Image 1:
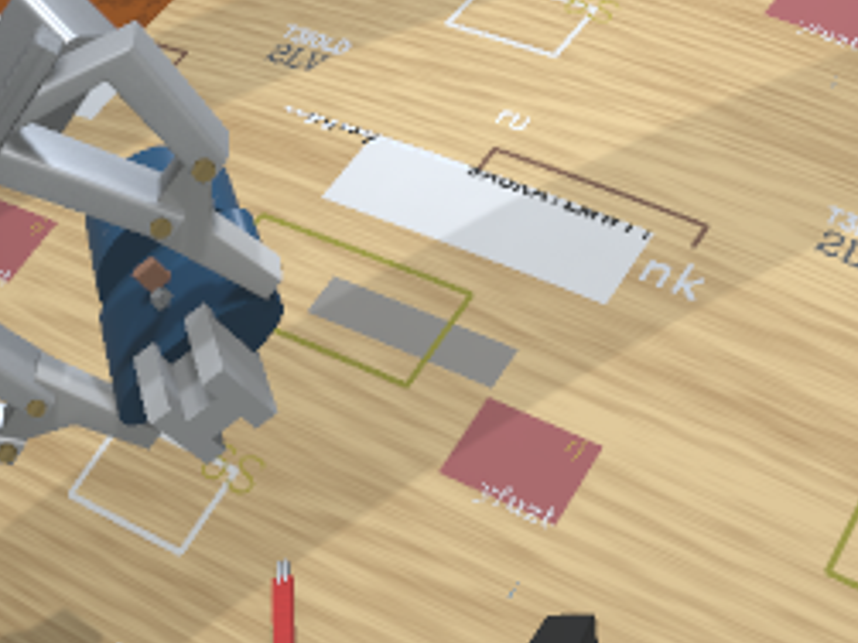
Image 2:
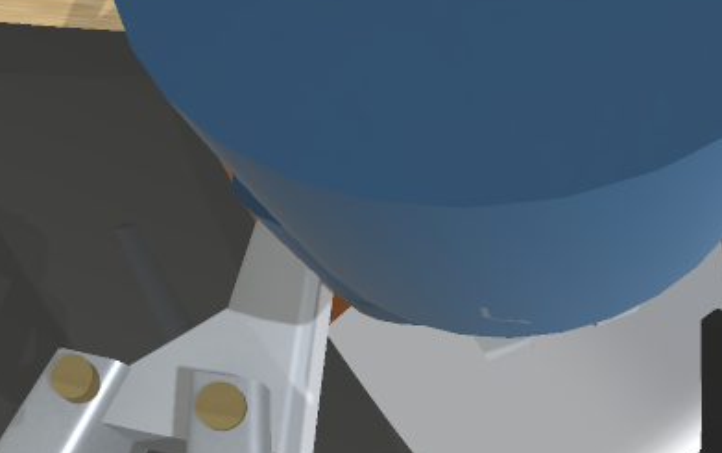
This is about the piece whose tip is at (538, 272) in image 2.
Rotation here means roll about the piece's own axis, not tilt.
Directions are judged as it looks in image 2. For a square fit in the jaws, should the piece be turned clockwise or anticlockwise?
Clockwise
